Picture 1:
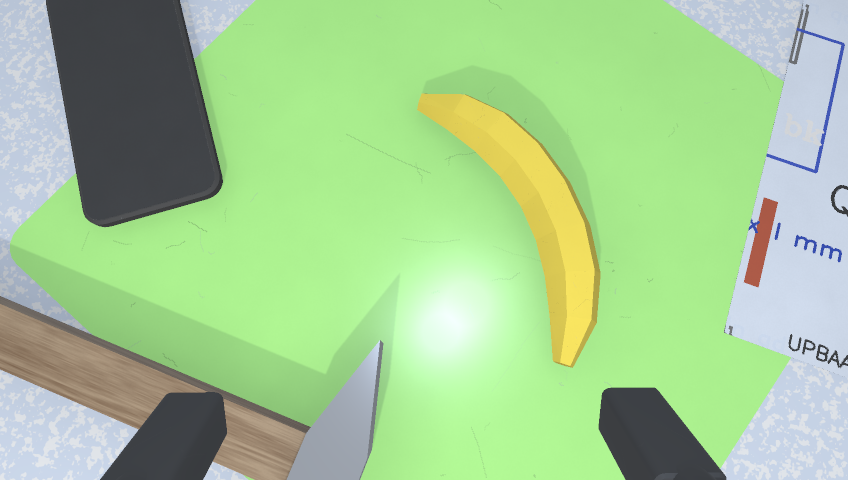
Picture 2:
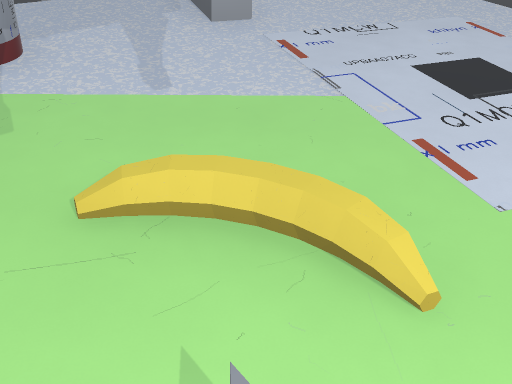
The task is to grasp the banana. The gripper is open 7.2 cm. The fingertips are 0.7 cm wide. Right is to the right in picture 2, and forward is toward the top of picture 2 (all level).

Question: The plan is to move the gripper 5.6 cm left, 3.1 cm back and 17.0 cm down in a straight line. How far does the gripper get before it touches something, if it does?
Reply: About 15.0 cm
